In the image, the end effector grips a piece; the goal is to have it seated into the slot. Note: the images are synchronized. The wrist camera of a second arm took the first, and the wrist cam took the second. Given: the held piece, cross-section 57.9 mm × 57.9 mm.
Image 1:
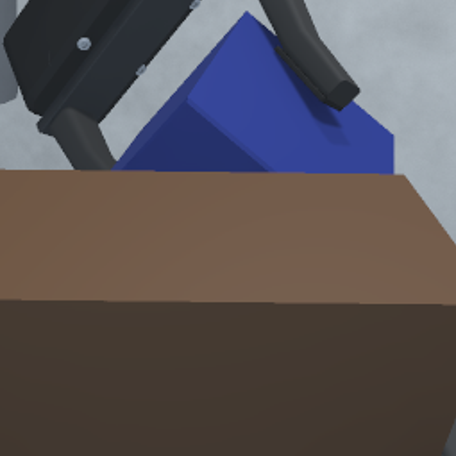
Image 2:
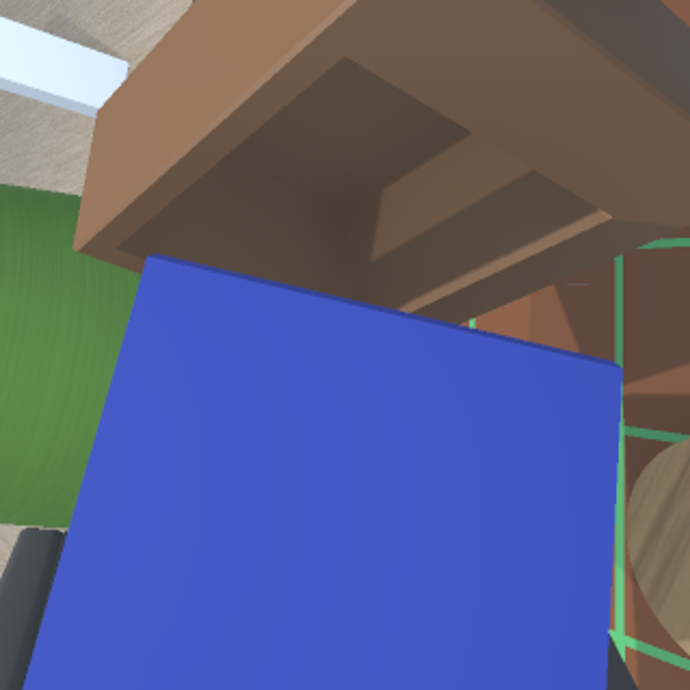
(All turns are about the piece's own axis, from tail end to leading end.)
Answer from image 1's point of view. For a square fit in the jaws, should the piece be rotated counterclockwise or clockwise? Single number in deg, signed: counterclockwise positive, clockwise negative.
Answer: 0
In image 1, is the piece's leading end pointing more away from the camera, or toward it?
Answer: toward
